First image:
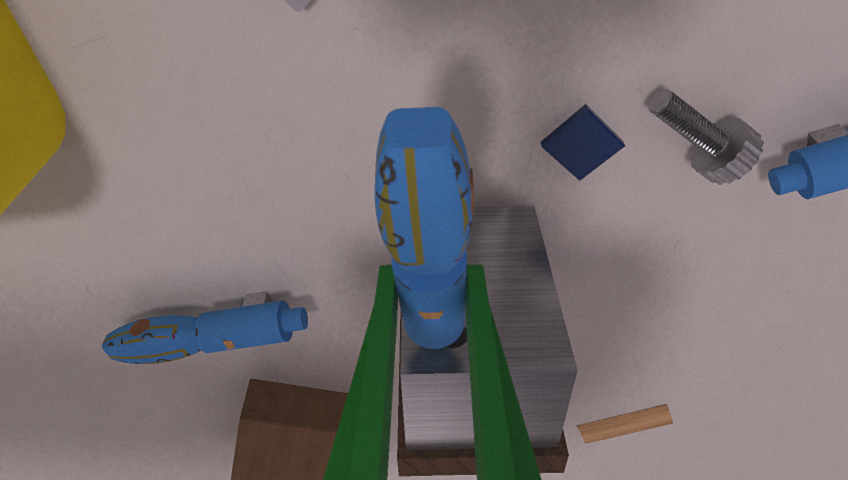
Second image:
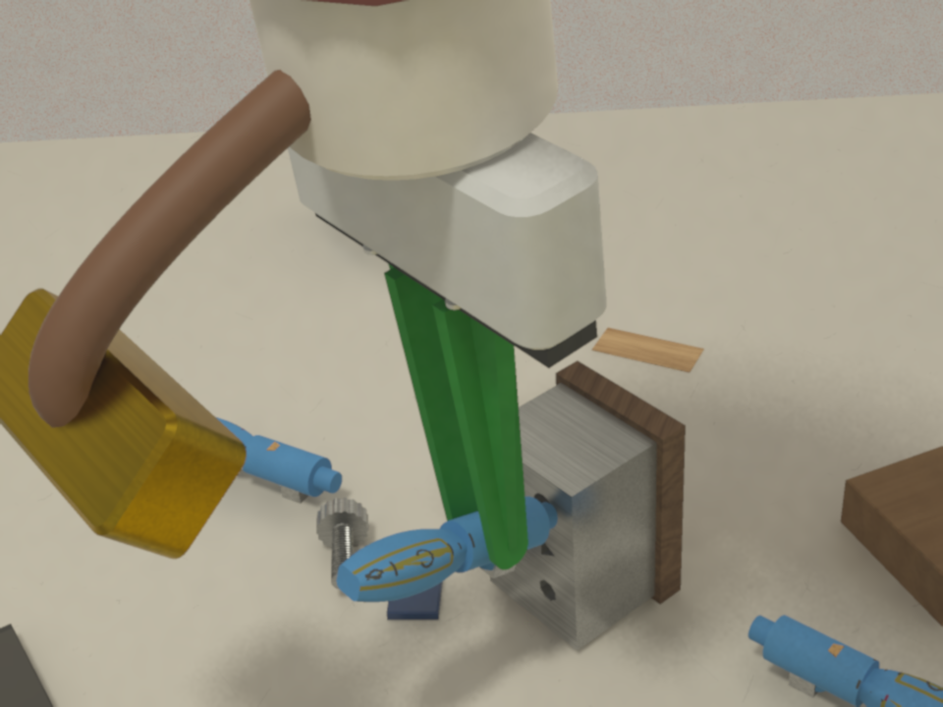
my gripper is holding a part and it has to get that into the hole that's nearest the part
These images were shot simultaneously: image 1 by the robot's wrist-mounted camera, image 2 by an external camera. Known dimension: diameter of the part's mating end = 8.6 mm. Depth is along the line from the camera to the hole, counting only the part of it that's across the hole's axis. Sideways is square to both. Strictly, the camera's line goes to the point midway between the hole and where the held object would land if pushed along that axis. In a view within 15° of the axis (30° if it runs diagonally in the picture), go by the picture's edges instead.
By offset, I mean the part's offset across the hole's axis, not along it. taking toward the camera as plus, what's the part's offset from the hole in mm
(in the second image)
+3.0 mm
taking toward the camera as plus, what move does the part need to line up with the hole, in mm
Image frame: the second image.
-3.0 mm
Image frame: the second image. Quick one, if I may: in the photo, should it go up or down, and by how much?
Up, 3.2 mm
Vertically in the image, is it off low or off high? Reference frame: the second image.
Low
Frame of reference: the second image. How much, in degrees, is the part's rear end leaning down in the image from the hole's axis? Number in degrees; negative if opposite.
-10
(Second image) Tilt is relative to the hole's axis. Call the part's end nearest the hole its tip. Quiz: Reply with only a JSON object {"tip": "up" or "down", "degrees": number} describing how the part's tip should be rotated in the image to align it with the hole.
{"tip": "up", "degrees": 10}
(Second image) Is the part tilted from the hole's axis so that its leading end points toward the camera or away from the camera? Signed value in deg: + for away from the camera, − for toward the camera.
15
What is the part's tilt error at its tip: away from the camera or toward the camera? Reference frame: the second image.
The tip is off by 15° away from the camera.
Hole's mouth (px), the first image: (451, 334)
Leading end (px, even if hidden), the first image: (435, 330)
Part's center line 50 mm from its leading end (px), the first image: (426, 231)
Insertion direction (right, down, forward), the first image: [0.02, 0.76, 0.65]
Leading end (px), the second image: (548, 515)
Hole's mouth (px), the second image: (543, 506)
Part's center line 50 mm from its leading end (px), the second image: (428, 556)
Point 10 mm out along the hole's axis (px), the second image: (519, 521)
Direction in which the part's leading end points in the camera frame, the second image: [0.73, -0.16, 0.67]
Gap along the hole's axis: 2.0 mm
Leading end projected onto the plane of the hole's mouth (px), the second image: (552, 512)
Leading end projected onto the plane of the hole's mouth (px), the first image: (435, 335)
